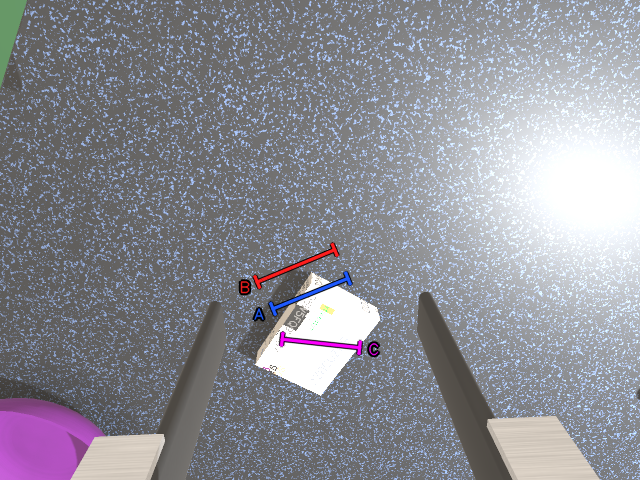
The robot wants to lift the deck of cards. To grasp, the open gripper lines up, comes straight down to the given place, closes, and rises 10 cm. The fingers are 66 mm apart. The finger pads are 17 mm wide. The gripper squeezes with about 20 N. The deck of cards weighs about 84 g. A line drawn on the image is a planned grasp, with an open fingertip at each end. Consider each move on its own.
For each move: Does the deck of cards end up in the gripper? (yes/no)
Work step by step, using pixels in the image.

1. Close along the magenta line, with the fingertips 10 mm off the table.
Open fingertips: (282, 339) and (359, 347)
Way in: a finger hits the deck of cards at (282, 337).
Answer: no

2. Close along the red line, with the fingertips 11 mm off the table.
Open fingertips: (257, 282) and (334, 249)
Way in: clear.
Between the pads: nothing. They close 7 mm to the side of it.
Answer: no
